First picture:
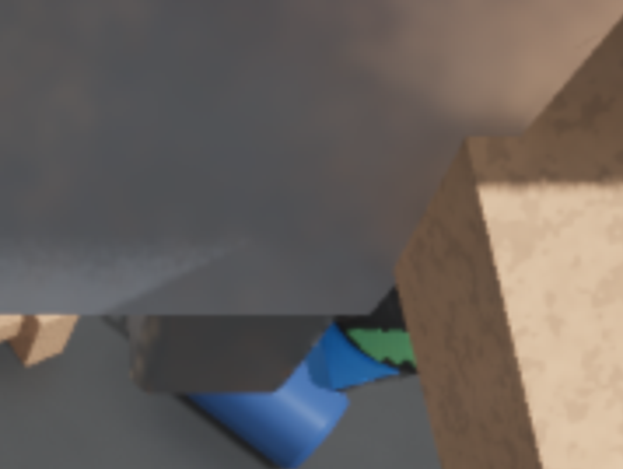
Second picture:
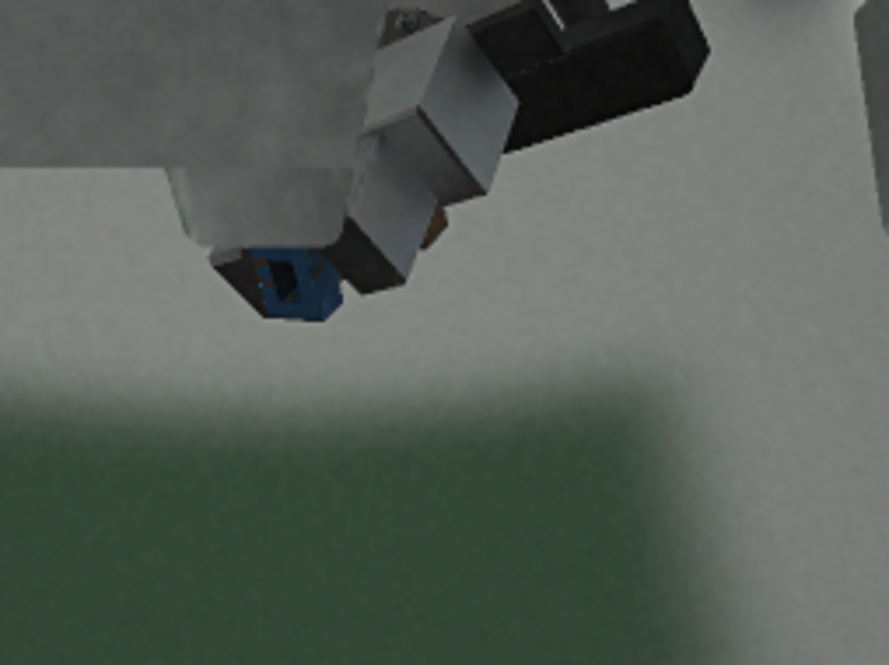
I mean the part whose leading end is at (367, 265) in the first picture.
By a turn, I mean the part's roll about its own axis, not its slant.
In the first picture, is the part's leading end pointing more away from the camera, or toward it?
Away
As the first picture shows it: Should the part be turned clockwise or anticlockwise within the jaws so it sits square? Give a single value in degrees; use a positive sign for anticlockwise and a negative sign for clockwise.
-16
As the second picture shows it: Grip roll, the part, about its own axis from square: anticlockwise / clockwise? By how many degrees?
16 degrees clockwise
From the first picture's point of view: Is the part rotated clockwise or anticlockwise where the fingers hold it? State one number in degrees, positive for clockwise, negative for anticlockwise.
-16
